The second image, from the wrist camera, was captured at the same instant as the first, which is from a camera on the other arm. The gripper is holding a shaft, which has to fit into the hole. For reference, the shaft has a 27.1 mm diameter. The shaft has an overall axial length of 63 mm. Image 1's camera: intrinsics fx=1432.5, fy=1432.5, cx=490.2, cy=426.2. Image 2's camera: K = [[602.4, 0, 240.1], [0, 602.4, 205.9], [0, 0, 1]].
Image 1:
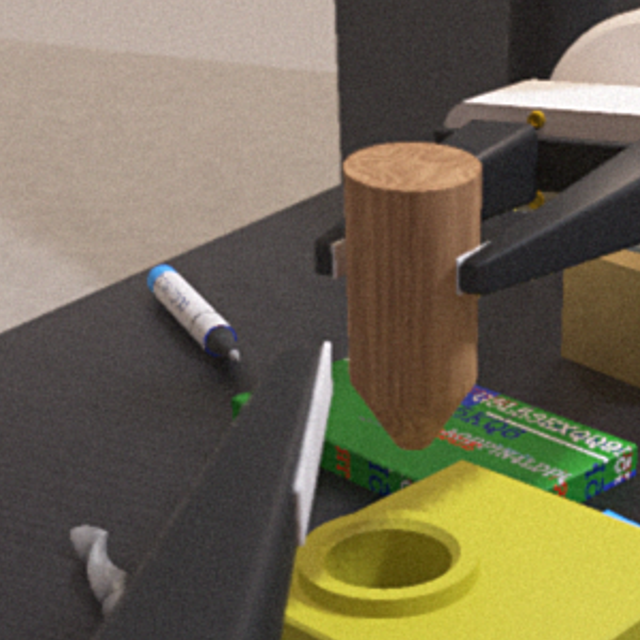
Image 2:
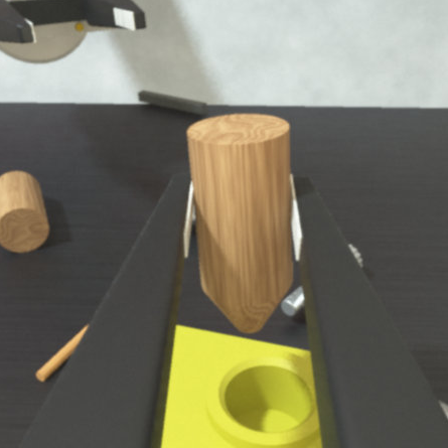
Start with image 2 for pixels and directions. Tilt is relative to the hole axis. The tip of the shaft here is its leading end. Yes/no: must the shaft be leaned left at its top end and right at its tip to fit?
no

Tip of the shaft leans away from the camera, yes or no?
No

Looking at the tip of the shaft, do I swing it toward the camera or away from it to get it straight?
Away

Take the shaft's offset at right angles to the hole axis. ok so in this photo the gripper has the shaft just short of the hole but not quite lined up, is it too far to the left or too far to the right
too far to the left

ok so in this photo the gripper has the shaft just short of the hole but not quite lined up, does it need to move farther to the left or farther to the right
farther to the right
